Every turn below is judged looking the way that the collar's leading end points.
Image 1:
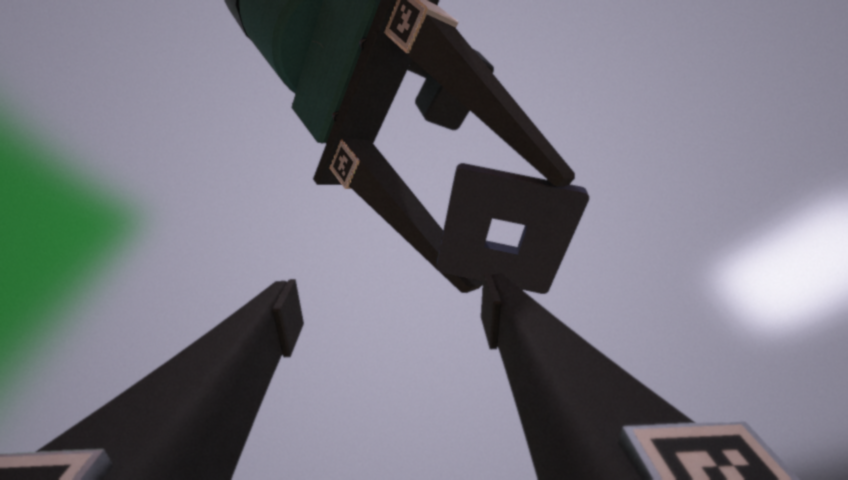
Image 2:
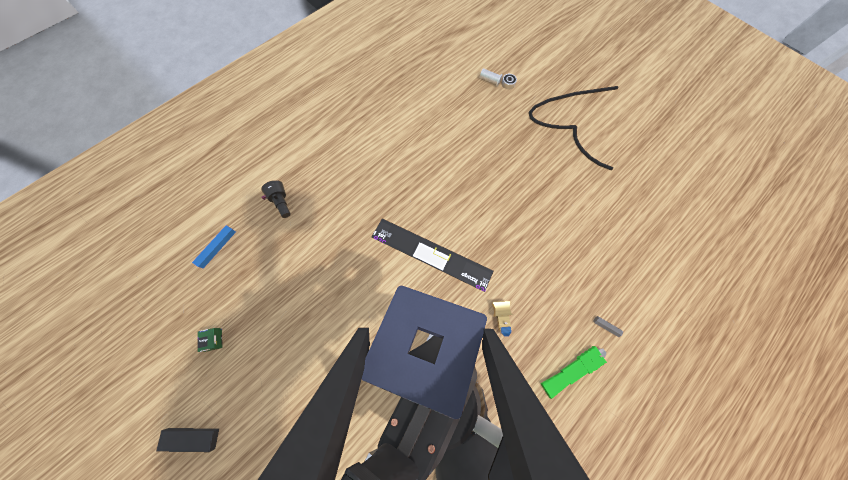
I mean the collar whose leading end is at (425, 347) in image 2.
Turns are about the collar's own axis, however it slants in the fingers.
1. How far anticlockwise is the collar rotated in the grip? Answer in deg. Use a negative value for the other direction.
-20
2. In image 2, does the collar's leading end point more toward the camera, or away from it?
Away
